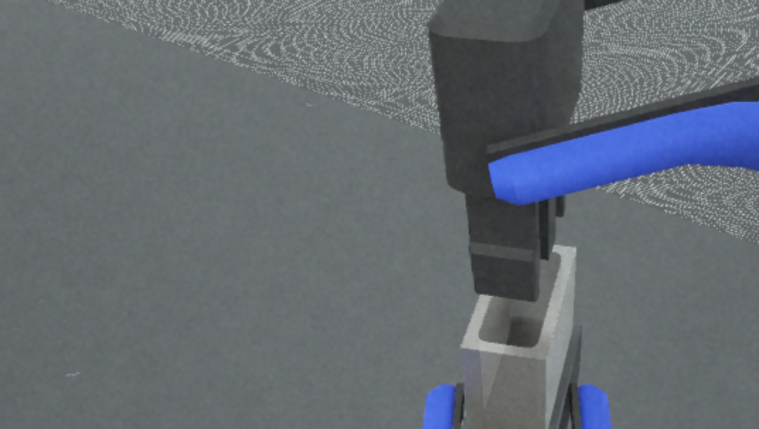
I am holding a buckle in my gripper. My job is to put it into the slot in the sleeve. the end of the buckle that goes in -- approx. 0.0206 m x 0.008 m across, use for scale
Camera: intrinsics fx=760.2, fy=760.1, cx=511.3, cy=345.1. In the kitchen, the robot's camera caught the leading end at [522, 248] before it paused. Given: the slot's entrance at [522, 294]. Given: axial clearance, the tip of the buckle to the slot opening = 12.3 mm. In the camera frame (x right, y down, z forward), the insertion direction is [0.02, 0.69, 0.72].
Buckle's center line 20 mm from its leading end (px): [517, 114]
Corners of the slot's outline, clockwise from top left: [509, 246], [563, 252], [536, 349], [475, 340]
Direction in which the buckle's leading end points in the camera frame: [0.04, 0.66, 0.75]
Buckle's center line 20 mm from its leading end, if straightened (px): [520, 109]
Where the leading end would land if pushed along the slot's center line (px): [523, 316]

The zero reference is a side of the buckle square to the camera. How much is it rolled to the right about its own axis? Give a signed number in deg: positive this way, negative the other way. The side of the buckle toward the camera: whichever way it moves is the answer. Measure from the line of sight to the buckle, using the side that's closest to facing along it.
-15

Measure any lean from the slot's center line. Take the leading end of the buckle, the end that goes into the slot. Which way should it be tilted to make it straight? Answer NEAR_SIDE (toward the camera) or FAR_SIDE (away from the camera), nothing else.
NEAR_SIDE

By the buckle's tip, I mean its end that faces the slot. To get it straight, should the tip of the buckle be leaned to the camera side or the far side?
Lean it 3° to the camera side.

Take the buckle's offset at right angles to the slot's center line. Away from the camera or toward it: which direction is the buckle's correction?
Away from the camera.

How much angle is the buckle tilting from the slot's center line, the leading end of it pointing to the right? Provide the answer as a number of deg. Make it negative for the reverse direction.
1

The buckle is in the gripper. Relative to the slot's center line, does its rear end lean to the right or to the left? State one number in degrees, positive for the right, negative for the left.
-1

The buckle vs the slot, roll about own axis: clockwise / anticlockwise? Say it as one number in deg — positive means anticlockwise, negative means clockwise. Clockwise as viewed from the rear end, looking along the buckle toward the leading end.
-1

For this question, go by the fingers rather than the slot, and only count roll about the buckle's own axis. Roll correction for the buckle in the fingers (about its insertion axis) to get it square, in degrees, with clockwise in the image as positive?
-21°

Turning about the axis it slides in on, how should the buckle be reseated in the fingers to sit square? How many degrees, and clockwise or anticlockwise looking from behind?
21 degrees anticlockwise
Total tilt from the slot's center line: 3 deg
